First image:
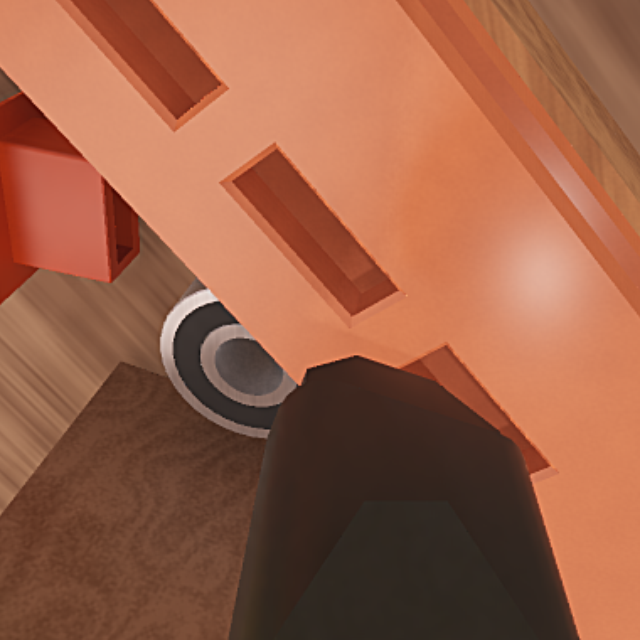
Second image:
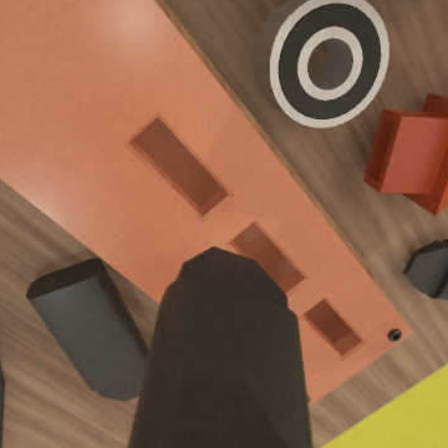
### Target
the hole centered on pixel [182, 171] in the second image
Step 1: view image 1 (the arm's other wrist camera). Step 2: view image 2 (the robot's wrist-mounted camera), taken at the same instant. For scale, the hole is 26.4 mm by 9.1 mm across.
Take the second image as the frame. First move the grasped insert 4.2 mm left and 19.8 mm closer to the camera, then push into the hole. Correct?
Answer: No. Swing the grasped insert's rear end 16° right and 6° closer to the camera, pivoting on its tip. Turn it 30° clockwise, as seen from its rear end. Then make that move, and slide it straight in.

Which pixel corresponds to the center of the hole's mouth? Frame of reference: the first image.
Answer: (474, 423)

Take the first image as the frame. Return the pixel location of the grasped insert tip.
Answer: (392, 377)

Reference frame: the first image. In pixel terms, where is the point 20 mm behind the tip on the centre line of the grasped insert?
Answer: (398, 477)

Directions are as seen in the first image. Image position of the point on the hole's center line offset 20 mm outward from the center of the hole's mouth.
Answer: (455, 534)

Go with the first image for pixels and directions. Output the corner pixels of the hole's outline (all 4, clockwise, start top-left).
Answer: (397, 373), (445, 349), (550, 471), (501, 490)

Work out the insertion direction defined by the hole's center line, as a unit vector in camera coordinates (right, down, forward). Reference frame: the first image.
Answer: [0.20, -0.44, 0.88]

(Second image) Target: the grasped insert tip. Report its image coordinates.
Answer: (232, 257)

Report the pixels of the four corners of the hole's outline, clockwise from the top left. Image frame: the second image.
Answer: (128, 144), (158, 117), (229, 196), (202, 218)

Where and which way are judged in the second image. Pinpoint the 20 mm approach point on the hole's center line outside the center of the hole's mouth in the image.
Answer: (192, 205)

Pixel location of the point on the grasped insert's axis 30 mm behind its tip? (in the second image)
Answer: (226, 371)

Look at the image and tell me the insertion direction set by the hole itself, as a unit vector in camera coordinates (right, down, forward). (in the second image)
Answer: [-0.20, -0.44, 0.88]

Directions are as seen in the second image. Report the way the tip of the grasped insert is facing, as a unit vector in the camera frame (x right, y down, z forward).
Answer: [0.05, -0.61, 0.79]

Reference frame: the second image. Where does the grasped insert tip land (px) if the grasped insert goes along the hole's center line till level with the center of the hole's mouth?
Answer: (222, 232)

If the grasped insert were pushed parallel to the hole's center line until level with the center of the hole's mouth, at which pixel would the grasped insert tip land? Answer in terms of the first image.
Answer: (410, 318)
